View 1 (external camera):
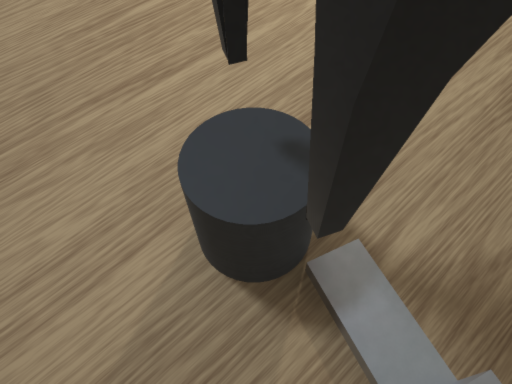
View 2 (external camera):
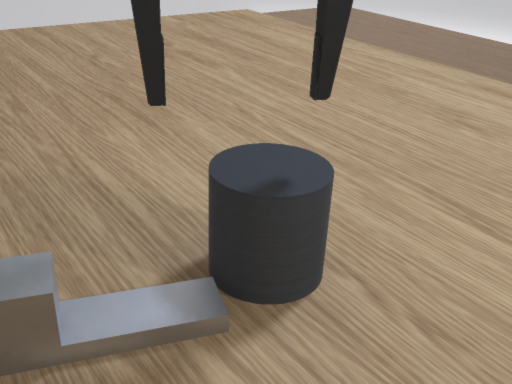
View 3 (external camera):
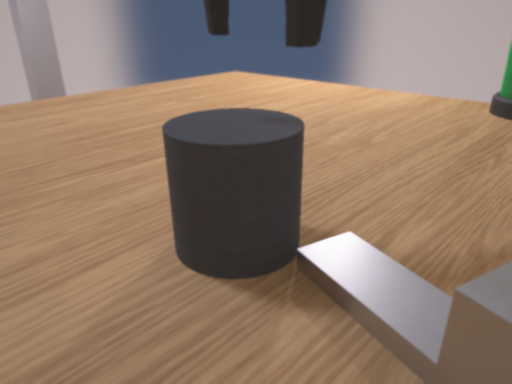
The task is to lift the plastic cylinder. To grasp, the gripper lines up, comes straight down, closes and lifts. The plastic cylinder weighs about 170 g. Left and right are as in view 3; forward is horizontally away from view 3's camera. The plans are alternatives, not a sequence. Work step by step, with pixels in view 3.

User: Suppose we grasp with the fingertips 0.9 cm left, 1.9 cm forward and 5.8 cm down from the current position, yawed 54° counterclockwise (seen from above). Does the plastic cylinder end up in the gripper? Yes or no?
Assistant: Open fingertips: (168, 161) and (307, 171)
Their height above the table: 4.0 cm
Way in: clear.
The fingers overlap it by 2.2 cm from their tips.
Width at the pads: 6.2 cm
Once gripped, the pads press on it head-on.
Weight: about 170 g
Center of mass: (235, 186), 0.4 cm horizontally from the middle of where it's gripped
The pads can hold that.
Answer: Yes

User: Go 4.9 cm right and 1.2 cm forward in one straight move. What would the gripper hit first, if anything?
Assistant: Path of the gripper's tip: (251, 39) to (374, 36)
Height above the table: 9.8 cm to 9.8 cm
Nothing is in the way.
Answer: Nothing

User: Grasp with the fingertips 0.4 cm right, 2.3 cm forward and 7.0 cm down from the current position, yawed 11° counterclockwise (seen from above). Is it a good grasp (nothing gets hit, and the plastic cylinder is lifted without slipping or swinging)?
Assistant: Open fingertips: (226, 166) and (306, 212)
Their height above the table: 2.7 cm
Way in: clear.
The fingers overlap it by 3.4 cm from their tips.
Width at the pads: 5.8 cm
Once gripped, the pads press on it about 20° from head-on.
Weight: about 170 g
Center of mass: (235, 186), 1.4 cm horizontally from the middle of where it's gripped
The pads can hold that.
Answer: Yes

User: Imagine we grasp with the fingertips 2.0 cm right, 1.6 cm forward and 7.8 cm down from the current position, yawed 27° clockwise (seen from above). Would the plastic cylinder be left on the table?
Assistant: Open fingertips: (297, 241) and (293, 178)
Their height above the table: 2.0 cm
Way in: clear.
The fingers overlap it by 4.2 cm from their tips.
They meet a corner or a slope.
That's too steep for friction to hold.
Answer: Yes.

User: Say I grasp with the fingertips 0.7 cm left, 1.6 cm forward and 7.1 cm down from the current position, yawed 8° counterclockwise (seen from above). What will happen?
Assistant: Open fingertips: (209, 171) and (279, 222)
Their height above the table: 2.6 cm
Way in: clear.
The fingers overlap it by 3.5 cm from their tips.
Width at the pads: 6.2 cm
Once gripped, the pads press on it head-on.
Weight: about 170 g
Center of mass: (235, 186), 0.2 cm horizontally from the middle of where it's gripped
The pads can hold that.
Answer: It's held firmly, and lifts cleanly.
